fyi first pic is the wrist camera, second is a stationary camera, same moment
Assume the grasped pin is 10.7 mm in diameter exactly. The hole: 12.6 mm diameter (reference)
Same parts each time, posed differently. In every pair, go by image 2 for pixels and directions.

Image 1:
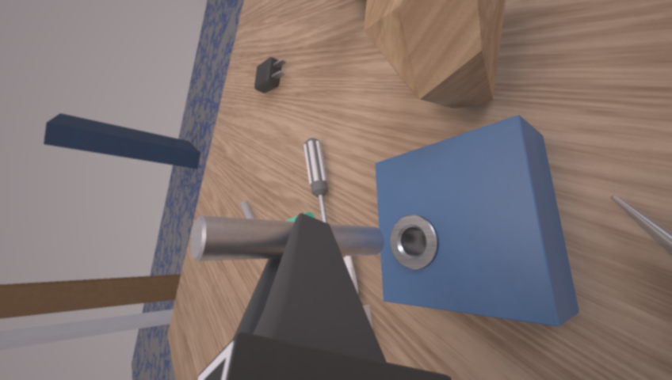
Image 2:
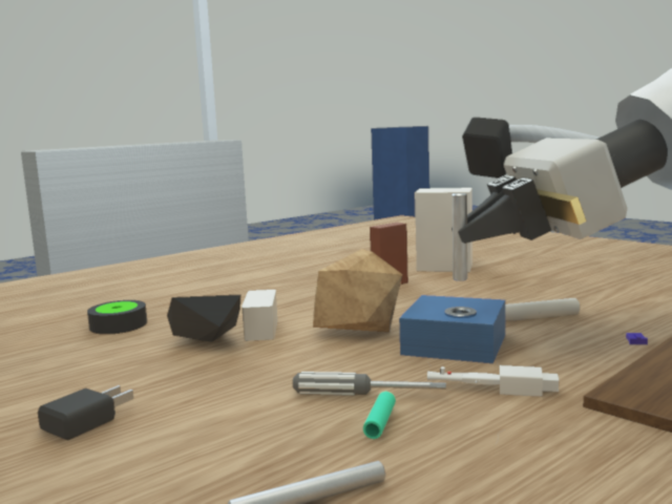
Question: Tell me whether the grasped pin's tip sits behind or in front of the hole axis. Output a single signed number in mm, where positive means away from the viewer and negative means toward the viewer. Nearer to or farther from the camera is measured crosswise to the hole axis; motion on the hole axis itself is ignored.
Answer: 0.0
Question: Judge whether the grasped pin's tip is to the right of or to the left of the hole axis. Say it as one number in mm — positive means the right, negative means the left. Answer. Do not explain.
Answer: 0.0
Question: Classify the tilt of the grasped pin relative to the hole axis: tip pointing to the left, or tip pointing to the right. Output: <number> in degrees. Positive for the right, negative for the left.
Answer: 0

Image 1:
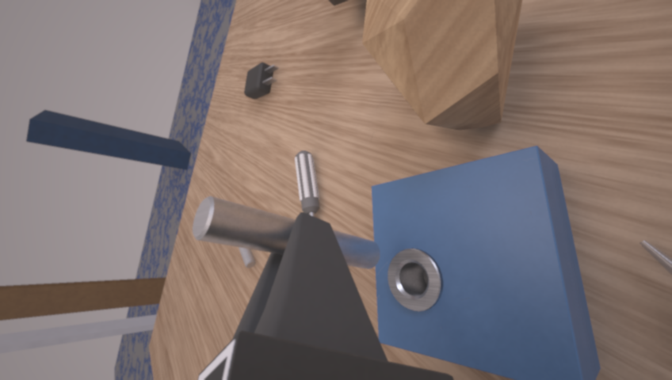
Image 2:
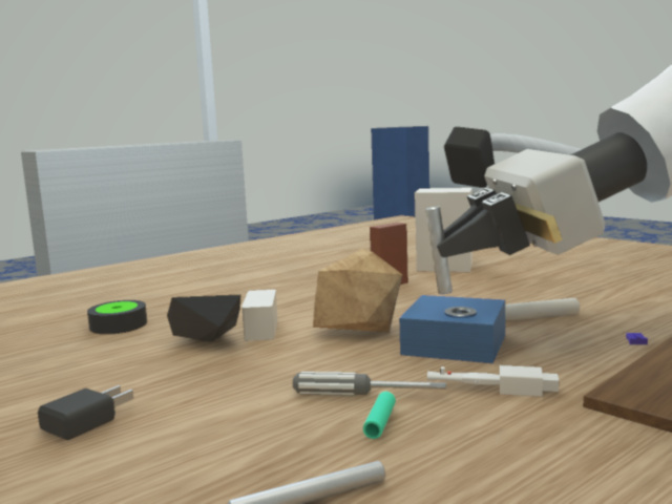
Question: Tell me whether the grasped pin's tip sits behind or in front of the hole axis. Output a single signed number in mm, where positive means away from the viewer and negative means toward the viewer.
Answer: -5.5
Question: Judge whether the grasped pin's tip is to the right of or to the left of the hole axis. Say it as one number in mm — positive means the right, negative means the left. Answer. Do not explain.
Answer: -10.7
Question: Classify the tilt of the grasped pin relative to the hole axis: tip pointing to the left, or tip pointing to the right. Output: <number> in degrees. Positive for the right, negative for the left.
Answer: +8

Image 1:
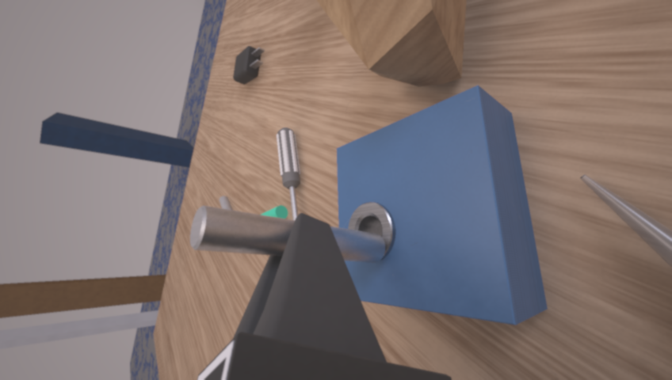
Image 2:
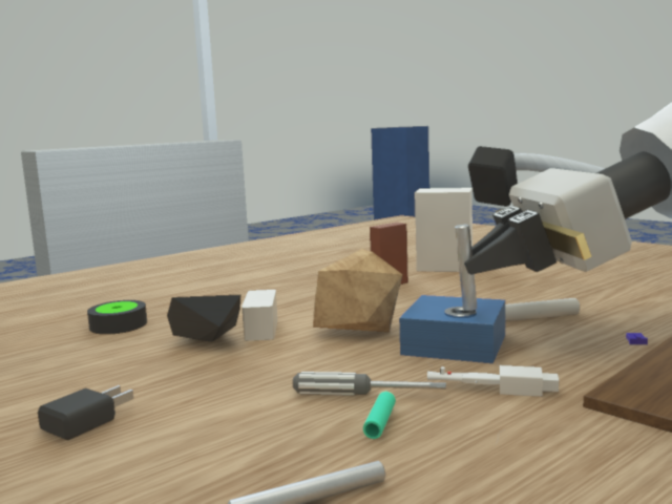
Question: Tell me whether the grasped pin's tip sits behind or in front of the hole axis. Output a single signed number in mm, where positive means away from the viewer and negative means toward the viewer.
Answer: +2.6
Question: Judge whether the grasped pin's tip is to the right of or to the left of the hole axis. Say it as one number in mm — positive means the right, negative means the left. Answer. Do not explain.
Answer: +7.1
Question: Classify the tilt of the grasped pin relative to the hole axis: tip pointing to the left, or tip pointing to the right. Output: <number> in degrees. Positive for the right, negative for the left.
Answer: +5

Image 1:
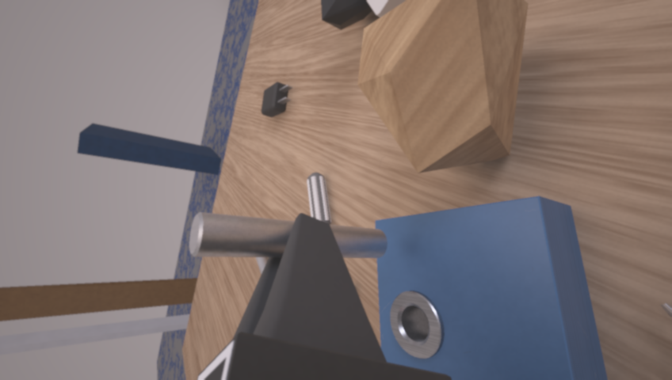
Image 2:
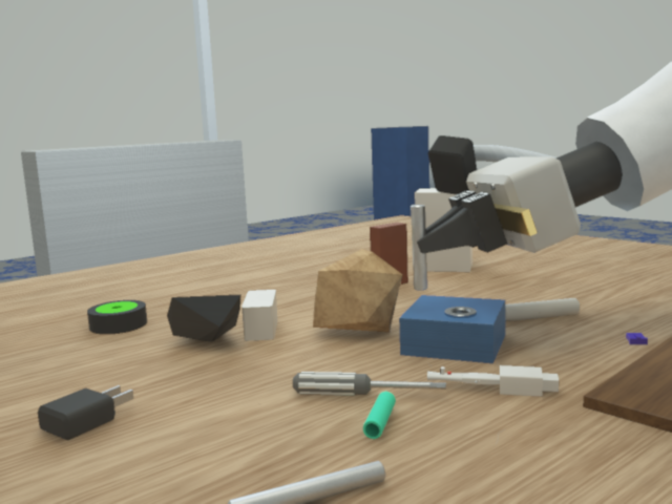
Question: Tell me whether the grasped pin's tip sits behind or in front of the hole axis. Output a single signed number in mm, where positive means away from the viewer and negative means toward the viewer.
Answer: +5.5
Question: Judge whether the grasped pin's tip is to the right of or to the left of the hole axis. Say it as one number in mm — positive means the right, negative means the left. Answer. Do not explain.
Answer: -29.0
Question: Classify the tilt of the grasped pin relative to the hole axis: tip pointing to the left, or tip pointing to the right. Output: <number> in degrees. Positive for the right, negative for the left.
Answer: +1

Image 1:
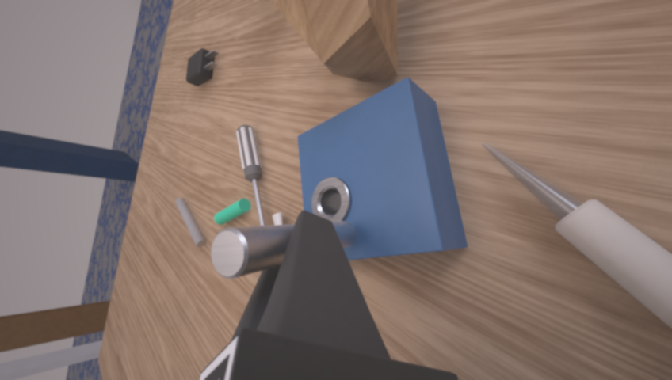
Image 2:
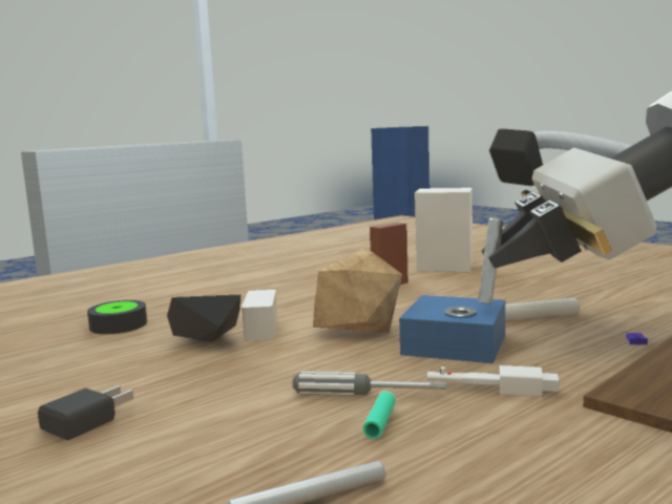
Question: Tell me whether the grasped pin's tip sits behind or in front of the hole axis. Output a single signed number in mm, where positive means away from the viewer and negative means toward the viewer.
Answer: +7.2
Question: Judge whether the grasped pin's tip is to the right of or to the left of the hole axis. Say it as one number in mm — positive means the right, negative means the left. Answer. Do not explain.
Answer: +17.8
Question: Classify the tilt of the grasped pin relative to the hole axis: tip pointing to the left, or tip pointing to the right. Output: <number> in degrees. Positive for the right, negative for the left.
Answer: -8
